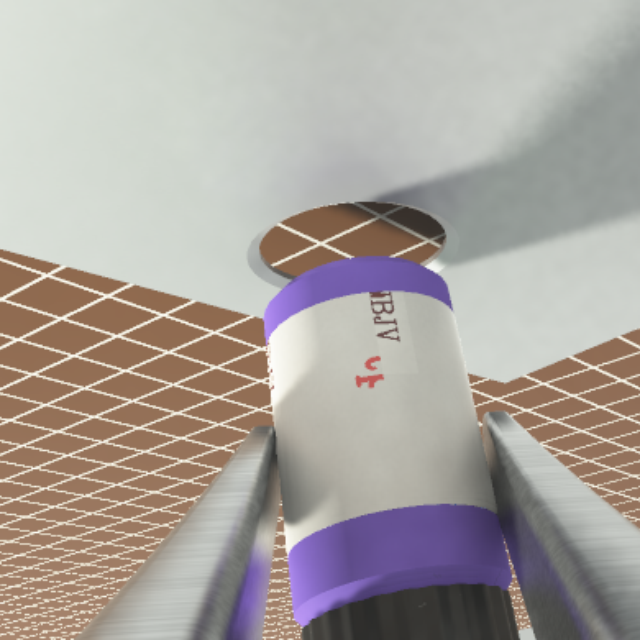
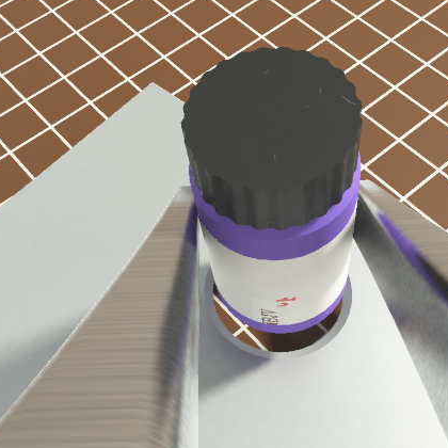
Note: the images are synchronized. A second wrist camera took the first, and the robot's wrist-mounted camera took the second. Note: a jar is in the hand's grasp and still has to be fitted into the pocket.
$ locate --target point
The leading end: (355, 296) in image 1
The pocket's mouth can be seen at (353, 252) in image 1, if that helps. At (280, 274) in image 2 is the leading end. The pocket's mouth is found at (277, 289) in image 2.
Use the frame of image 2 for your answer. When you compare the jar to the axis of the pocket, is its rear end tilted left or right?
left
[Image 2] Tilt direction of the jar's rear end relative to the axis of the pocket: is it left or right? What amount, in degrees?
4° left
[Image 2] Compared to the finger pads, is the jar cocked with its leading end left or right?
right
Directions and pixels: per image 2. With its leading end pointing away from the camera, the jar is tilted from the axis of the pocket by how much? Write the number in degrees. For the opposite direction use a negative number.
4
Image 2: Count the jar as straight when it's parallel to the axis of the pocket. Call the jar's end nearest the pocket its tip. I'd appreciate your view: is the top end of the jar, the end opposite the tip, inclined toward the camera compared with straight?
Yes
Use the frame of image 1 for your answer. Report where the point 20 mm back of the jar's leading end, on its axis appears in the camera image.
(374, 419)
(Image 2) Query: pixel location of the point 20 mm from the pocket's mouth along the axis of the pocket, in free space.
(281, 246)
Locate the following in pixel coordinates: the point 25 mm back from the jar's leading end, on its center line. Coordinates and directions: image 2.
(277, 220)
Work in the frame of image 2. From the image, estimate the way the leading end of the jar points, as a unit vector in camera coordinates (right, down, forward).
[0.13, 0.49, 0.86]
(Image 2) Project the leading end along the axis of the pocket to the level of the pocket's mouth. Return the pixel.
(278, 290)
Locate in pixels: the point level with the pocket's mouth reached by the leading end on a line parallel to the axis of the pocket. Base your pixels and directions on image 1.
(351, 252)
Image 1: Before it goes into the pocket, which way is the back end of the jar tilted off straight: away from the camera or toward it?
The back end is tilted 3° toward the camera.
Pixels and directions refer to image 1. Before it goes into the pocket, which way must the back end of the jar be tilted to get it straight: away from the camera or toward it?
The back end must be tilted 3° away from the camera.
